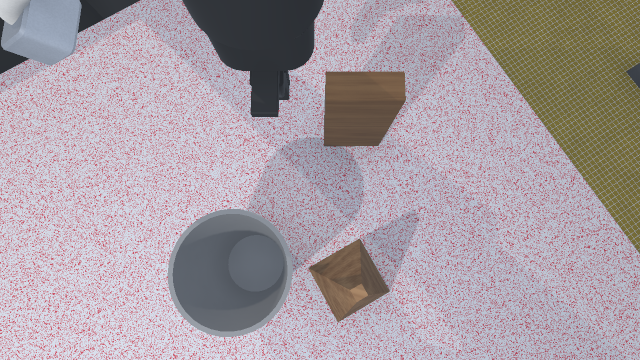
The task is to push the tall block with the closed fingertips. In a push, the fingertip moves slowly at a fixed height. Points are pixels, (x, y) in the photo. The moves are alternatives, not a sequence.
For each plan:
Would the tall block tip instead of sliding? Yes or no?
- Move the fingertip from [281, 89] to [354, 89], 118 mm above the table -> Yes
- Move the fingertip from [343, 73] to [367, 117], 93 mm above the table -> Yes
